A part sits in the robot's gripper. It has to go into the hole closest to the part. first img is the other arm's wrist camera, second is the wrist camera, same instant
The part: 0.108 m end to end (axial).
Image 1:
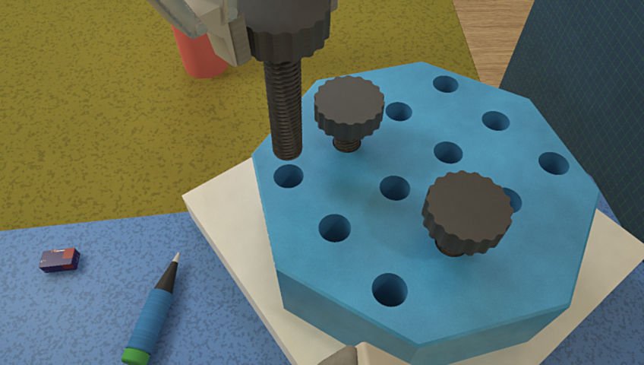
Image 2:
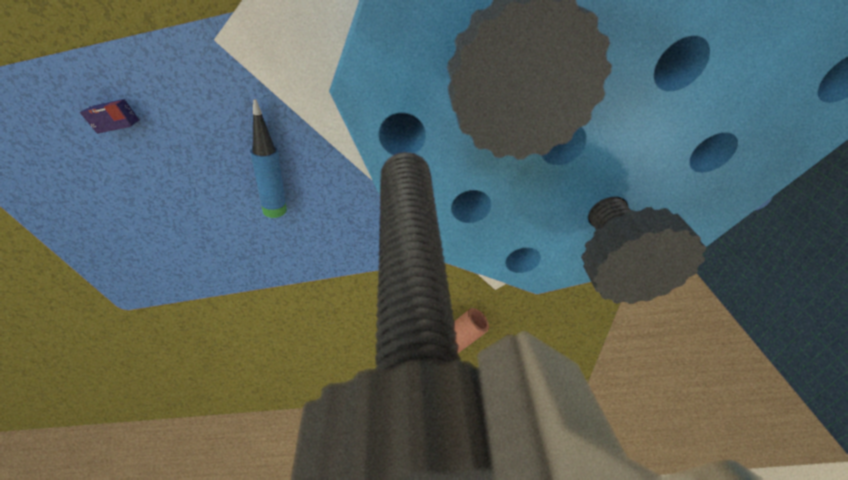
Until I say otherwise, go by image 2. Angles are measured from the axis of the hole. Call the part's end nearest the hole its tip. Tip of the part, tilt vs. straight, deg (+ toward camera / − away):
2°
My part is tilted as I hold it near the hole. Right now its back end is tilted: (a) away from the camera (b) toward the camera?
a
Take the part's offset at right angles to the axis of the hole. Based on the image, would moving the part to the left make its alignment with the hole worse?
No
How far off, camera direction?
1.4 mm too far from the camera.
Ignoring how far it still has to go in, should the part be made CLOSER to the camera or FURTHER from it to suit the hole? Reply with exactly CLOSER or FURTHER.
CLOSER
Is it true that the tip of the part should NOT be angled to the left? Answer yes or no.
yes
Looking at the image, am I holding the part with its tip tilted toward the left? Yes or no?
Yes
